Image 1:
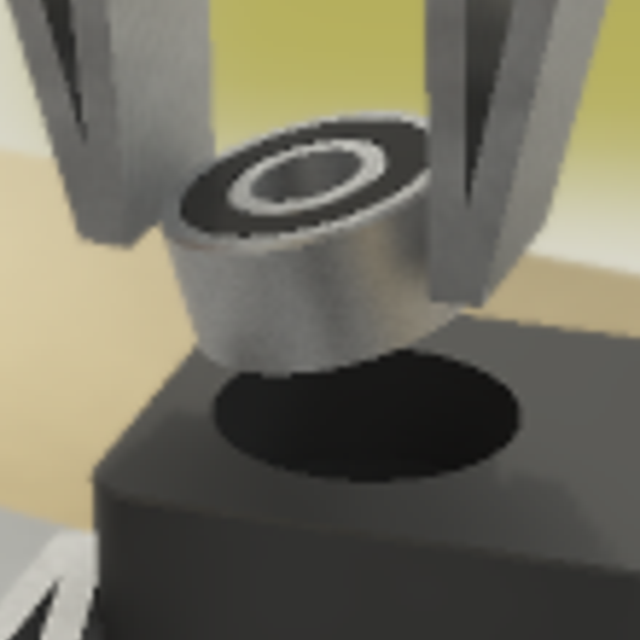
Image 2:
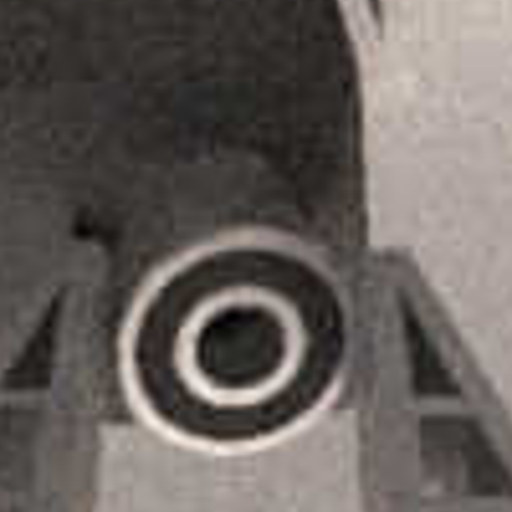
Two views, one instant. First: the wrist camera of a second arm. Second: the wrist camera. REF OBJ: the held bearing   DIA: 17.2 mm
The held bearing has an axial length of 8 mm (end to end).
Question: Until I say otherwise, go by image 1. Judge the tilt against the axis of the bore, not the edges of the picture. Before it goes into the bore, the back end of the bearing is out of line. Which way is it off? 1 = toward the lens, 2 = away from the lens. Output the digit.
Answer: 1

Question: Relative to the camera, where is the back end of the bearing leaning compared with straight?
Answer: Toward the camera

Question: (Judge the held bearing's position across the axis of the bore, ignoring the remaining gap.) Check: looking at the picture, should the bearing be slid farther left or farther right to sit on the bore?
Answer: Farther right

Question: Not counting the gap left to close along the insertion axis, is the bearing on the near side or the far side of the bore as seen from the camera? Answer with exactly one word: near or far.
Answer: far

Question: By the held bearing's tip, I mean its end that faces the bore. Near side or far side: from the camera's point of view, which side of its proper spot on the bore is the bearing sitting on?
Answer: Far side

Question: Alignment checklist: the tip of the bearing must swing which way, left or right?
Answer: left
